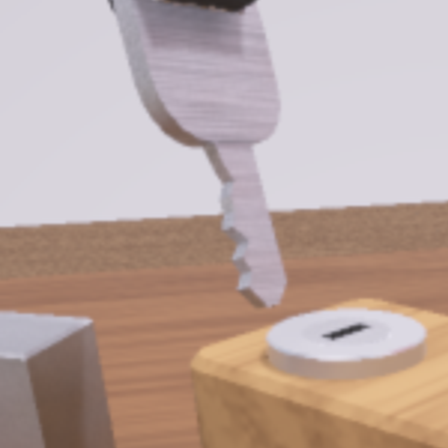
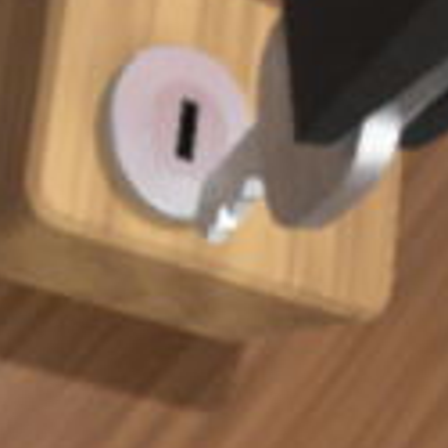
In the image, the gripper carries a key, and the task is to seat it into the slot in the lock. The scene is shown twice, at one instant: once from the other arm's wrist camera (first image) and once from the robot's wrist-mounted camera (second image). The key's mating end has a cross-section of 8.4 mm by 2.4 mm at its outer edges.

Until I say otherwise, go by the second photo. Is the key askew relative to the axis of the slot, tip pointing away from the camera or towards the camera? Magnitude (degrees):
15° away

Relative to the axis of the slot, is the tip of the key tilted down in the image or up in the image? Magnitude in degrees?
16° down

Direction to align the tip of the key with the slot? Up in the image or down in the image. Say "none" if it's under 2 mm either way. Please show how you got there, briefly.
Tip at [205, 221], slot at [187, 130]
Gap along the axis ≈ 7.3 mm
Pushed straight in, it lands at [170, 232]
Its miss has a component of 90.4 px down in the image
Scale that way ≈ 7.09 px/mm
Offset = 90.4 / 7.09 = 12.8 mm
Answer: up

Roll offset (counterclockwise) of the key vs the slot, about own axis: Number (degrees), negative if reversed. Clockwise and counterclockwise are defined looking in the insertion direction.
+7

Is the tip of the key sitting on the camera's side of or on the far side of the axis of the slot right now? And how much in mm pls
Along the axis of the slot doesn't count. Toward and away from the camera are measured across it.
8.8 mm to the camera's side

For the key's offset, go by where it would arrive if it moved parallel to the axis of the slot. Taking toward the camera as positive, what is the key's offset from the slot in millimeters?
8.8 mm
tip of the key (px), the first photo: [267, 306]
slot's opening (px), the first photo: [346, 331]
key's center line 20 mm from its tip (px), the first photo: [230, 165]
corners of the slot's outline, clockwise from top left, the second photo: [182, 97], [199, 103], [192, 163], [174, 157]
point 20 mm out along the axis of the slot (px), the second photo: [289, 88]
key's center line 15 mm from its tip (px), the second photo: [247, 176]
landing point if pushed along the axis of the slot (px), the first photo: [271, 355]

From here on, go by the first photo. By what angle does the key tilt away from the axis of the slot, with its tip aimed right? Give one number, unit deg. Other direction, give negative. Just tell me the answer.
+10
